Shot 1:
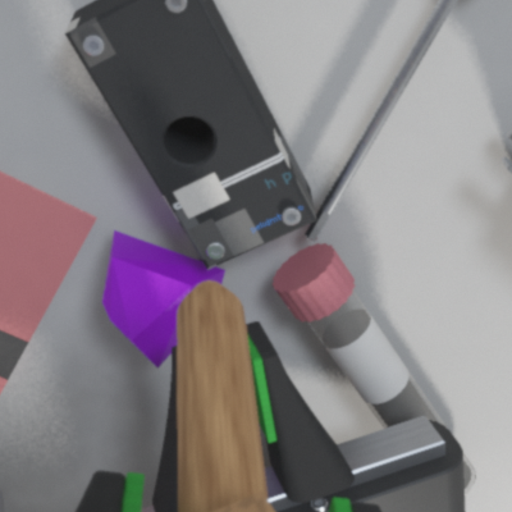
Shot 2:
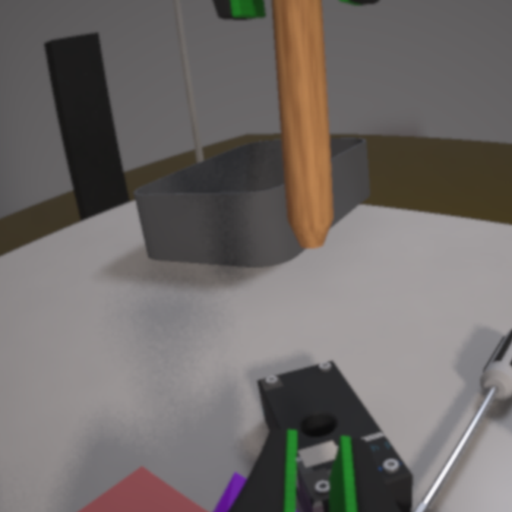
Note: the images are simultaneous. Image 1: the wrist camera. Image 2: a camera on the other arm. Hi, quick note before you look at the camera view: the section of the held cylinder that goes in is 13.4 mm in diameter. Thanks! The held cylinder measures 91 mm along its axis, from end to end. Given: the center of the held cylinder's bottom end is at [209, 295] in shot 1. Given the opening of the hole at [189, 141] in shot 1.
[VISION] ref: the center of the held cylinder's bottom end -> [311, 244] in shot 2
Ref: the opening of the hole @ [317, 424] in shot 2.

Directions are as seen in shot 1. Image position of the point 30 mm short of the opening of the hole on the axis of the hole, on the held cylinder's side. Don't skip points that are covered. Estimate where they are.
[186, 189]
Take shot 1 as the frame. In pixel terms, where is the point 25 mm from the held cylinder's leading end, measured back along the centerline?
[213, 363]
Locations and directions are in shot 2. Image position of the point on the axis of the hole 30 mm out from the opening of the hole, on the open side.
[309, 355]
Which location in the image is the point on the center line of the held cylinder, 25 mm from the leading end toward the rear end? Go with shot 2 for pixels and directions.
[306, 161]
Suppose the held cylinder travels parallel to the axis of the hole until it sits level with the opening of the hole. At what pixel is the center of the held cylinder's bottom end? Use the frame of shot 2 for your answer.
[332, 432]
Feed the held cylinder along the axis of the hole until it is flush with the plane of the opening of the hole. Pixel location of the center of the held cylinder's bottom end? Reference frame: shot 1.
[211, 156]
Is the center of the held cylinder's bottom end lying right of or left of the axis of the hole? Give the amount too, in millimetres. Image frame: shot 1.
Right, 6 mm
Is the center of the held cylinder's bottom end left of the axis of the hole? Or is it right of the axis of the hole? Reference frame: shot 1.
Right
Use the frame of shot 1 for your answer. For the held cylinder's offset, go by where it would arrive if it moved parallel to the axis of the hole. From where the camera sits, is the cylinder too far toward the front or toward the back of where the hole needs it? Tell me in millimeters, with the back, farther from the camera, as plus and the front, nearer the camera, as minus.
+4 mm
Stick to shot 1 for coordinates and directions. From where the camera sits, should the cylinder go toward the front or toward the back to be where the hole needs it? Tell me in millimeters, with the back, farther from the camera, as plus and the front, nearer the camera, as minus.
-4 mm
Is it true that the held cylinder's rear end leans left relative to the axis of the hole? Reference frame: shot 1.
No
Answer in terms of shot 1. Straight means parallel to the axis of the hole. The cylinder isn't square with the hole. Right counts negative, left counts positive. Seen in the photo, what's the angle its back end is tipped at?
-2°
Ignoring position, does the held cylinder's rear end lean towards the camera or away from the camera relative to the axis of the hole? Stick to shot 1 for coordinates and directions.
Towards
